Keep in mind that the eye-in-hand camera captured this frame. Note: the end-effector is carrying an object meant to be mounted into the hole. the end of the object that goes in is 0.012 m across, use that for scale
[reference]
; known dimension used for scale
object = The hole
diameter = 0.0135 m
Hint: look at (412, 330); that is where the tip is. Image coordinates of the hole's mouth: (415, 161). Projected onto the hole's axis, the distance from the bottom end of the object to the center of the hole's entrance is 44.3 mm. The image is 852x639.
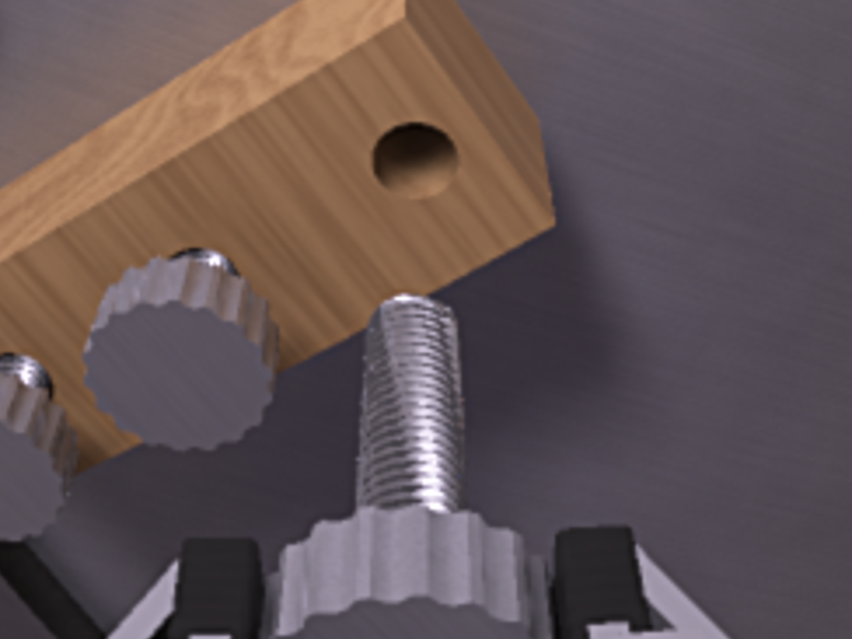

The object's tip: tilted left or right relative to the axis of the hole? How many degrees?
0°
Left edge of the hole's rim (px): (371, 160)
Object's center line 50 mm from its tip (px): (410, 628)
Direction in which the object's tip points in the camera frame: [0.00, -0.36, 0.93]
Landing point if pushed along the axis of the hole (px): (415, 161)
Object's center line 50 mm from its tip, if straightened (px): (408, 627)
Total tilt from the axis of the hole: 0°
